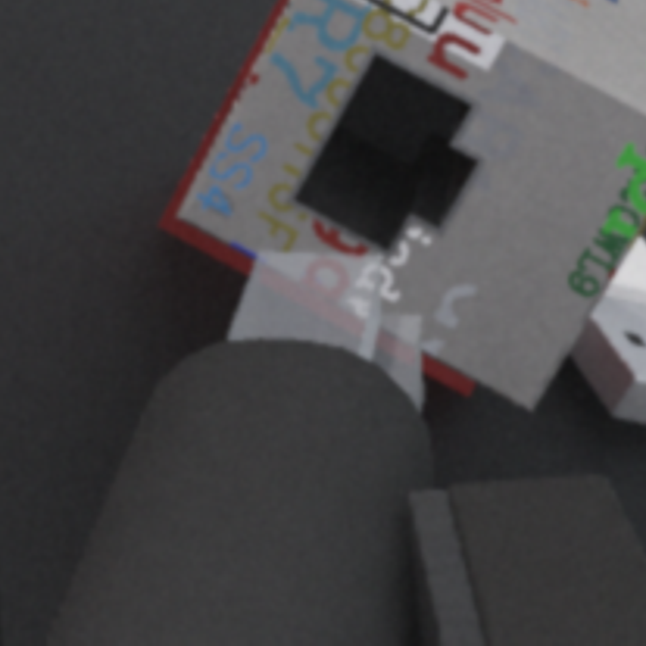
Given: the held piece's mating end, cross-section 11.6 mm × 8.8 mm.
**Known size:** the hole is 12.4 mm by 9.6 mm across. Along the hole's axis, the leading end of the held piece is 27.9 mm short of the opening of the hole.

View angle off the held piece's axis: 26°
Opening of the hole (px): [382, 153]
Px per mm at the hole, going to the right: 14.9
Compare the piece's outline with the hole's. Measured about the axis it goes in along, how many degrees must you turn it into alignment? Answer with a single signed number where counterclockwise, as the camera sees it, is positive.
-28 degrees
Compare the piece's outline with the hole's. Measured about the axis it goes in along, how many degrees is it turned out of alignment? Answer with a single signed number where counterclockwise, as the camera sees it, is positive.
+28 degrees
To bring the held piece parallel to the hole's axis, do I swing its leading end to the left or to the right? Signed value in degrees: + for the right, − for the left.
+1
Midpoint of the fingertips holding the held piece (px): [206, 612]
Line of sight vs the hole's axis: 24°
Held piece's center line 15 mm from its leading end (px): [286, 486]
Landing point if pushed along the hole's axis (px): [383, 154]
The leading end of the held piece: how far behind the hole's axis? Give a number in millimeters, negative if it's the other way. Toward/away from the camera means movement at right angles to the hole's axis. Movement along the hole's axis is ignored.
+0.1
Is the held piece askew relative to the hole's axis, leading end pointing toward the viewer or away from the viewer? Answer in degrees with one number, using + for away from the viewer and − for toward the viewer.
+4
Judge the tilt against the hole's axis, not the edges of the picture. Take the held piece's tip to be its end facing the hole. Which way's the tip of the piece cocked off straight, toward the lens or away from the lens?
Away
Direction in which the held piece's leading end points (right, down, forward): [0.15, -0.17, 0.97]
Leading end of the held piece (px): [321, 352]
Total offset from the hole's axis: 0.1 mm
